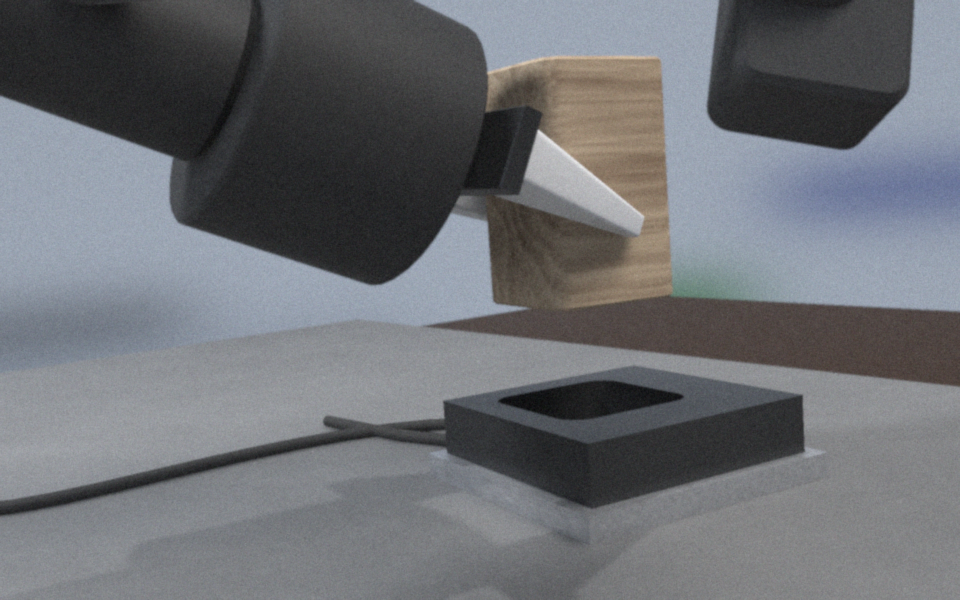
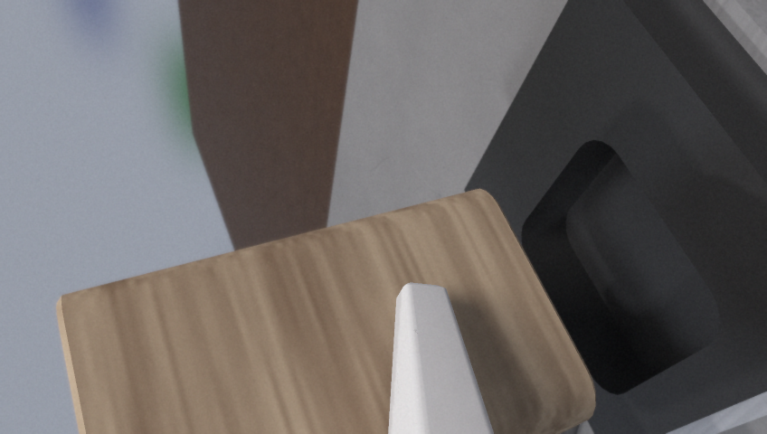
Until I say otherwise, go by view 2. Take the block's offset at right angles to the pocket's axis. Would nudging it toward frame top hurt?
No

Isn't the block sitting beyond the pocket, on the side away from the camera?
No
